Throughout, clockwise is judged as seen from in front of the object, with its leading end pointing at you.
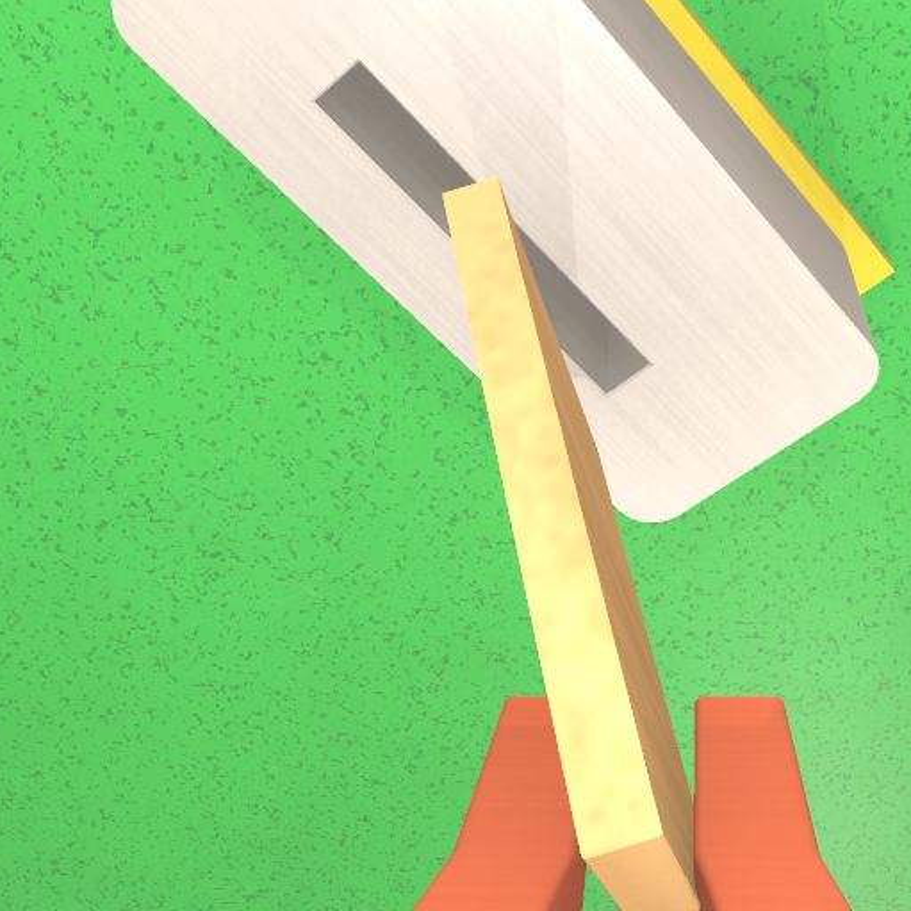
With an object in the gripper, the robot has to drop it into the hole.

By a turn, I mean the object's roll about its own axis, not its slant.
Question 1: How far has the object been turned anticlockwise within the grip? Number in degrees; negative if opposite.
-7.2
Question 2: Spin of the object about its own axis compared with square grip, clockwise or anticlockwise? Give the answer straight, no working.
clockwise
